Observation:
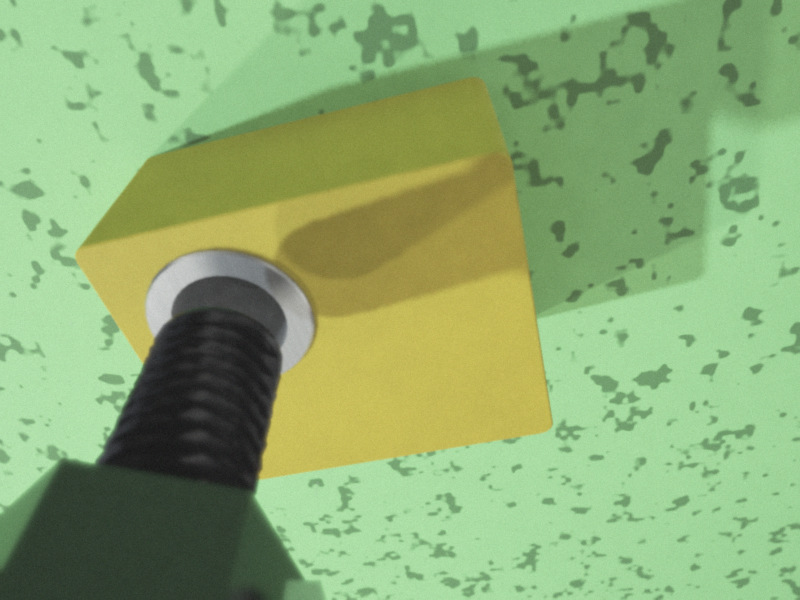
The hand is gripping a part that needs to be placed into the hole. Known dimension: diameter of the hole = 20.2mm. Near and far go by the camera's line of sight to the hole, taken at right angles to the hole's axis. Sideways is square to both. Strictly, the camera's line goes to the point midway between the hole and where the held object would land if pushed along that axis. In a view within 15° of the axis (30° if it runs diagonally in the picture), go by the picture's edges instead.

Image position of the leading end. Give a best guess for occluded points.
(221, 354)

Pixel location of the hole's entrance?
(229, 323)

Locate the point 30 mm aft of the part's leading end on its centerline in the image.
(163, 522)

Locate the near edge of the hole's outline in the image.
(244, 279)

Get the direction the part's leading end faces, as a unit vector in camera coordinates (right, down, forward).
[0.00, -0.59, 0.81]

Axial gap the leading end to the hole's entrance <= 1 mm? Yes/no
No

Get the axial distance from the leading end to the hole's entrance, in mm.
13.2 mm

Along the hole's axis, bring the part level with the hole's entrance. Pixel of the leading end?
(238, 303)

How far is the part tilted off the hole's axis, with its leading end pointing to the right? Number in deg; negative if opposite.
0

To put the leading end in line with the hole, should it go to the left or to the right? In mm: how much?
Left, 0.3 mm

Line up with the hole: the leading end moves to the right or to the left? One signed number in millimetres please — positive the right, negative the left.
-0.3

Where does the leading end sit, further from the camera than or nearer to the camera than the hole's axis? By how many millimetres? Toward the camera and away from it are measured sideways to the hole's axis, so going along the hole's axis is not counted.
Nearer, 4.8 mm

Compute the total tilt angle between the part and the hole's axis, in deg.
0°
